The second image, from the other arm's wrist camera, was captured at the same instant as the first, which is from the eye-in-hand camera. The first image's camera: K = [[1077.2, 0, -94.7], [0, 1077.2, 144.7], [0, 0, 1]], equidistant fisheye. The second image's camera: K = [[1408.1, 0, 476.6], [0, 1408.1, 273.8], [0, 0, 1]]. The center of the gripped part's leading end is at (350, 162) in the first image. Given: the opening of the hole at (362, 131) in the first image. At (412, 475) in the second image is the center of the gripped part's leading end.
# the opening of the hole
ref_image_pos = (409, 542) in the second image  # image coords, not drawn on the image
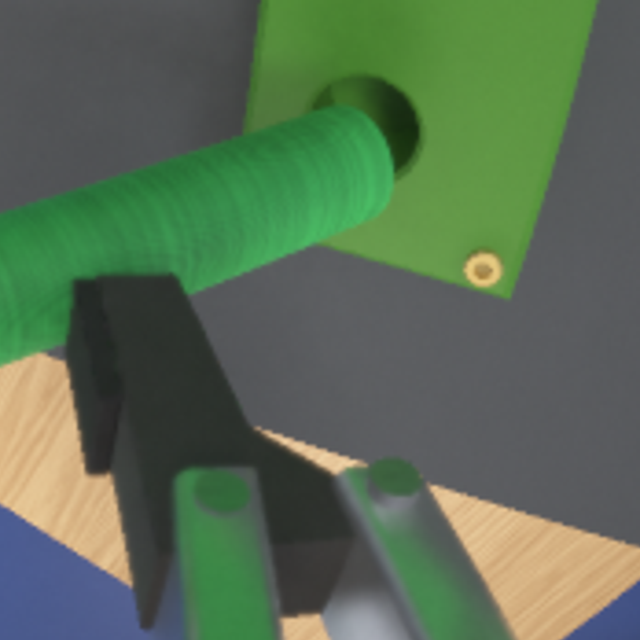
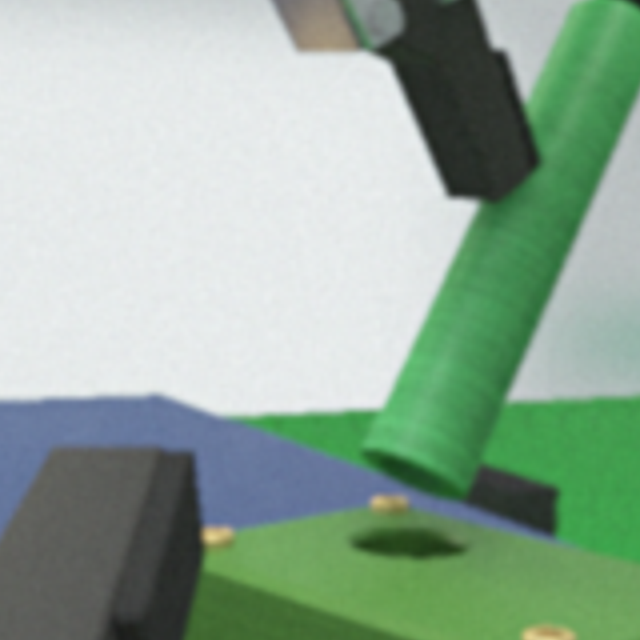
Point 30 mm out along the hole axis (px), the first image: (314, 244)
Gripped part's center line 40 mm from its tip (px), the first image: (98, 255)
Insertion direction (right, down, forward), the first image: [0.53, -0.44, 0.72]
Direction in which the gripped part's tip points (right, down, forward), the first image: [0.91, -0.25, 0.34]
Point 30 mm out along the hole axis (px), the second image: (420, 325)
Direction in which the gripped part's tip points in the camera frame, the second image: [-0.39, 0.84, -0.38]
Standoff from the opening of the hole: 9.3 mm
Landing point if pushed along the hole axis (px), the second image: (409, 542)
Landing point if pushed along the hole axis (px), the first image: (363, 131)
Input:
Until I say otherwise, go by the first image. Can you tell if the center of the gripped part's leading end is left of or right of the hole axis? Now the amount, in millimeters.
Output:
Right, 0.1 mm
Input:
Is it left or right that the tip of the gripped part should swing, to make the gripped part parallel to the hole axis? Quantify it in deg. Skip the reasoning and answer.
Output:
Left, 32 degrees
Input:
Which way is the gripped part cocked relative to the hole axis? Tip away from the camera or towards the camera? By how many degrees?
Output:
Towards, 8 degrees
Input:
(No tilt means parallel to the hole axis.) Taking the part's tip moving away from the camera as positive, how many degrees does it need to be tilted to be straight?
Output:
8°
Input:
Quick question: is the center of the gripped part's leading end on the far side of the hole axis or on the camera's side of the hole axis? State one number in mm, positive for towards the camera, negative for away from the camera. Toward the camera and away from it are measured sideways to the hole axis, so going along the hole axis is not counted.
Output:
-0.1
